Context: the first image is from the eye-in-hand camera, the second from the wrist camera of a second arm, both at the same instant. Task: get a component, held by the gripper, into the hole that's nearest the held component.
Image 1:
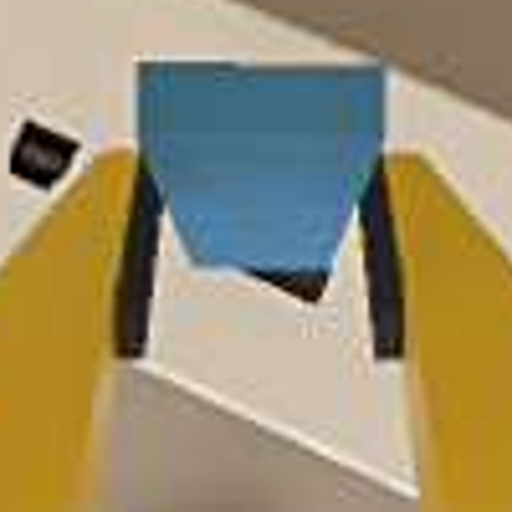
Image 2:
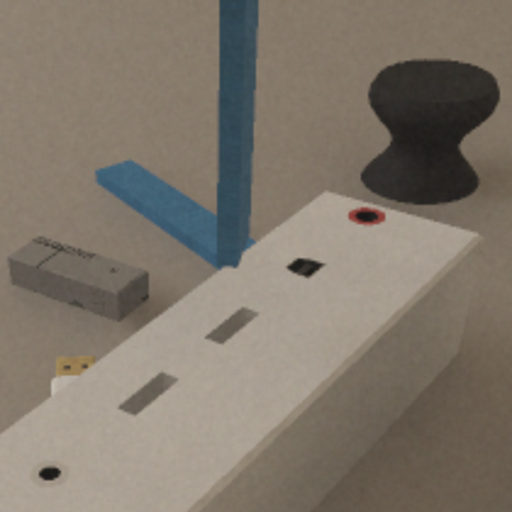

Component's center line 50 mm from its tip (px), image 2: [239, 24]
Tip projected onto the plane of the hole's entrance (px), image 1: [260, 264]

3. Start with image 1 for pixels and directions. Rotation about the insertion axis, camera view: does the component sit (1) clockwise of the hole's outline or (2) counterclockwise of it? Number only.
2

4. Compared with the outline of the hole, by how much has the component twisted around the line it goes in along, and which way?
Anticlockwise, 24°.
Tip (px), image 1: [260, 248]
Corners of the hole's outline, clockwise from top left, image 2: [203, 337], [242, 306], [260, 313], [222, 344]
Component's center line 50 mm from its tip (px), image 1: [260, 193]
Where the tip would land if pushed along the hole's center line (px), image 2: [231, 323]
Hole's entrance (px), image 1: [267, 261]
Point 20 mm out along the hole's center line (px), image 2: [234, 253]
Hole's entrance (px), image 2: [232, 325]
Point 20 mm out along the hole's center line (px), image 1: [268, 245]
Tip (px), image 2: [233, 249]

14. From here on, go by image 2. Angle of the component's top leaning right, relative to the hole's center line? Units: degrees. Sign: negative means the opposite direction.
0
